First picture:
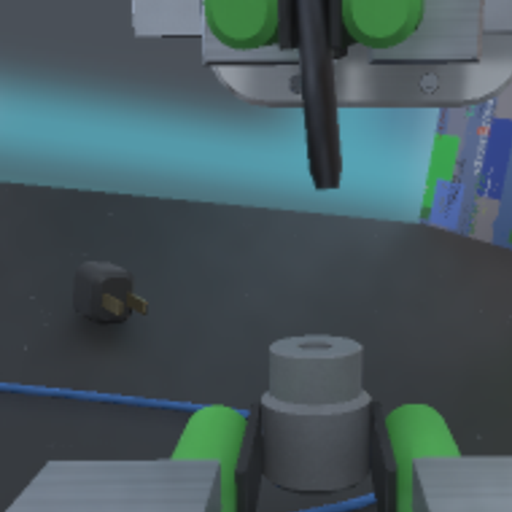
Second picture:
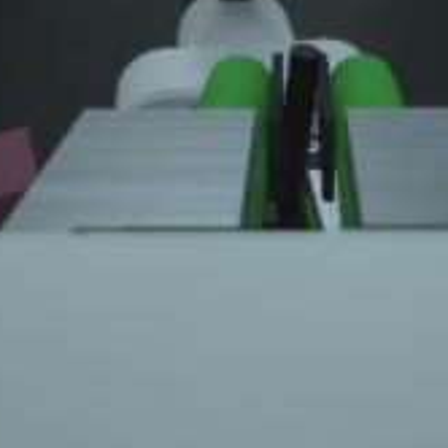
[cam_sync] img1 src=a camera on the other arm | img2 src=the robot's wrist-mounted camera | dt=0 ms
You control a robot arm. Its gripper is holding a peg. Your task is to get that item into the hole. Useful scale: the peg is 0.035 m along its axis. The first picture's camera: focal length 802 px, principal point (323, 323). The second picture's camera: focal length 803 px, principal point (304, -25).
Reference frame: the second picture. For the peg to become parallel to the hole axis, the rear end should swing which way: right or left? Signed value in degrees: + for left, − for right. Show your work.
Tip at (286, 221)
30 mm back along its center line: (302, 78)
If it were straight, that would be at (287, 77)
The difference has a component of 15.1 px right
At about 5.86 px/mm, that's 15.1 / 5.86 = 2.6 mm
Its rear end leans asin(2.6 / 30) = 5° that way, so its tip points left
=> 5
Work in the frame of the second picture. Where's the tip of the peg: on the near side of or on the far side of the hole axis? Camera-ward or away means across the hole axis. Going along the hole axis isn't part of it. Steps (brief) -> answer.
The second picture: tip at (286, 221), hole at (302, 362)
The first picture: tip at (327, 189), hole at (315, 345)
Let g be the gap along the axis, d the offset away from the second picture's camera, and s the offset to the right in the second picture
s ≈ -3.2 mm
In the second picture it looks 23.5 mm out along the axis: 0.68 g + 0.74 d + 0.01 s = 23.5
In the first picture it looks 24.5 mm out along the axis: 0.97 g - 0.22 d + 0.03 s = 24.5
Solving: g = 27.0 mm, d = 7.0 mm
=> Far side
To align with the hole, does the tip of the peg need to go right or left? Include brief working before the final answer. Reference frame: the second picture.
Tip at (286, 221), hole at (302, 362)
Gap along the axis ≈ 26.9 mm
Pushed straight in, it lands at (285, 332)
Its miss has a component of 16.8 px left
Scale that way ≈ 5.19 px/mm
Offset = 16.8 / 5.19 = 3.2 mm
=> Right
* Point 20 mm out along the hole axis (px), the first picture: (314, 229)
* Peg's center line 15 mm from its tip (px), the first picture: (318, 90)
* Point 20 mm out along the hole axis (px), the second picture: (303, 278)
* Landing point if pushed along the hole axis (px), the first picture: (328, 355)
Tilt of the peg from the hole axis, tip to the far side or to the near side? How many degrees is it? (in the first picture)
Near side, 1°
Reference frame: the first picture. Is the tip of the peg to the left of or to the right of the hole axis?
Right
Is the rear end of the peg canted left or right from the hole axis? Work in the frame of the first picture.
Left
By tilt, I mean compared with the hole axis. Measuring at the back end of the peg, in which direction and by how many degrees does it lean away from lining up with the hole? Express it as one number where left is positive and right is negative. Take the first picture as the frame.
+5°
